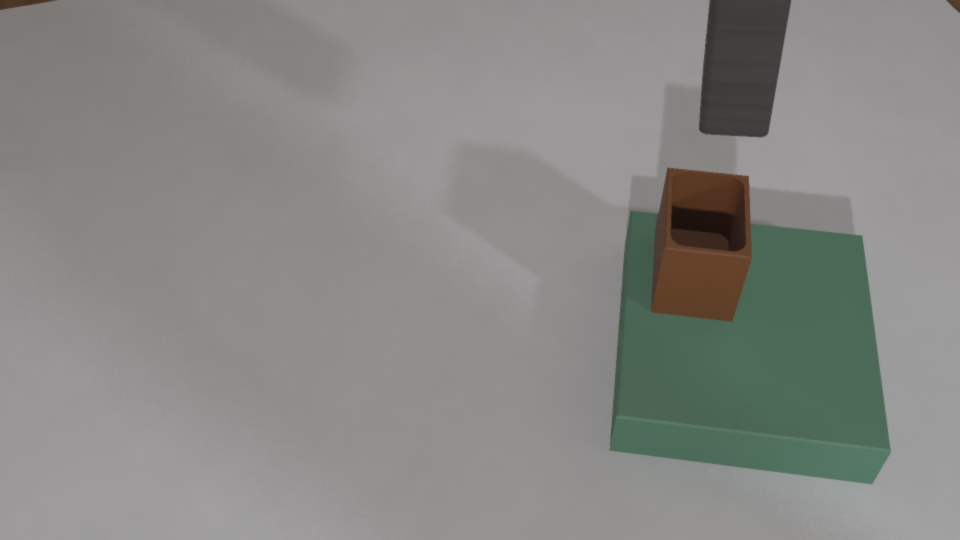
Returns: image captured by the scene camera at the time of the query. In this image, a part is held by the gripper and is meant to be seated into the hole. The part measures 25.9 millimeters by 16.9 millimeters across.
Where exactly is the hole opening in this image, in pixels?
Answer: (708, 210)
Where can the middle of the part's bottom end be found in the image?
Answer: (734, 101)
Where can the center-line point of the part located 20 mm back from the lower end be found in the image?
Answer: (742, 38)
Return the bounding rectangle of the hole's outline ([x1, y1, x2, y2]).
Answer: [670, 170, 746, 252]
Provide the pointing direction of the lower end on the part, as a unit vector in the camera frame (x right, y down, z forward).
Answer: [0.09, 0.62, 0.78]
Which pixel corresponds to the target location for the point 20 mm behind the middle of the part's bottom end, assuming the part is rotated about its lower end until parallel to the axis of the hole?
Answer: (750, 36)
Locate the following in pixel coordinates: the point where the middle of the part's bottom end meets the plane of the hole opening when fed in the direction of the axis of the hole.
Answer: (707, 210)
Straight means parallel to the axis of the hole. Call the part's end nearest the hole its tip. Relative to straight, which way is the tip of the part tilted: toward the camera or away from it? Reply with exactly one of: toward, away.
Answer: away
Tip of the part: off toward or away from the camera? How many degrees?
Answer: Away, 4°
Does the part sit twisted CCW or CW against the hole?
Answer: It sits twisted 2° CW.
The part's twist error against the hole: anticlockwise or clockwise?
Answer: The twist error is clockwise.
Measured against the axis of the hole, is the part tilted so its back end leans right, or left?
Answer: left
